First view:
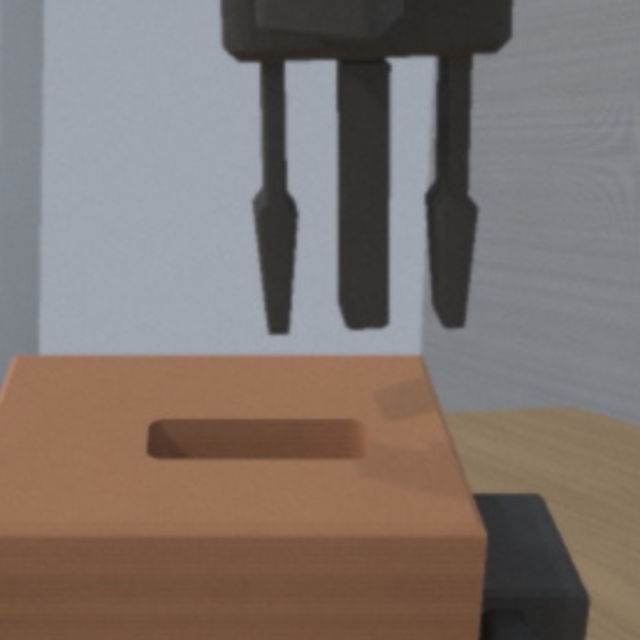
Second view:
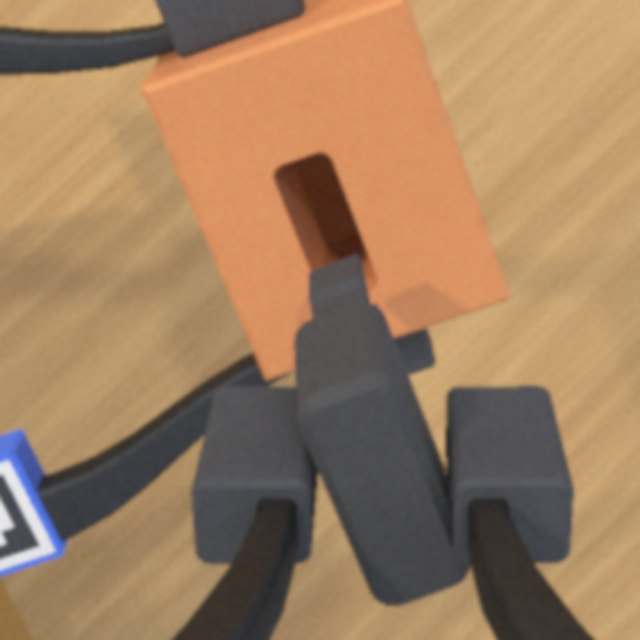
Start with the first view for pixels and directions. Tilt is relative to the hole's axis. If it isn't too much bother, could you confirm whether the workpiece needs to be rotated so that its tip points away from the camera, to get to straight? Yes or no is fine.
Yes

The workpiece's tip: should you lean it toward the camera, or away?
away

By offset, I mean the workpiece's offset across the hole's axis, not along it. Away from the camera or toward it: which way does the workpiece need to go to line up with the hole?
toward

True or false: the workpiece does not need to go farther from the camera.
True

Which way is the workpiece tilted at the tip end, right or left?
Right

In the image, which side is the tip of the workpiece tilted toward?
Right

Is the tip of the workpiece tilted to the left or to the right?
The tip is tilted to the right.

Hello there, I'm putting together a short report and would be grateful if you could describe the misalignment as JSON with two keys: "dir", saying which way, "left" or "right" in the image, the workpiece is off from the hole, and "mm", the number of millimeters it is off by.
{"dir": "right", "mm": 8}

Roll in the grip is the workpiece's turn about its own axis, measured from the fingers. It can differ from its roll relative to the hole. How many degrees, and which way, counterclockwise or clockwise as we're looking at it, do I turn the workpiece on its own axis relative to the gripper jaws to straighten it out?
20 degrees clockwise
